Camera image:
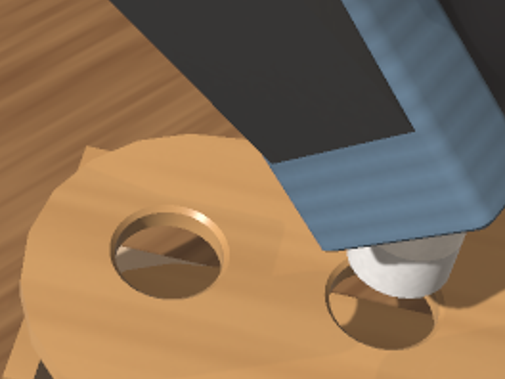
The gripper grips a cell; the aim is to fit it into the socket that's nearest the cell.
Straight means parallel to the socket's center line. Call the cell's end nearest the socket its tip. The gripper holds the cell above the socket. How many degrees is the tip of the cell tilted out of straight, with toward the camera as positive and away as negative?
+4°
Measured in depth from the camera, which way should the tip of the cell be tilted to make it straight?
Away from the camera
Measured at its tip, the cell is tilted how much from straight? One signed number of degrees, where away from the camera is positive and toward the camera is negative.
-4°
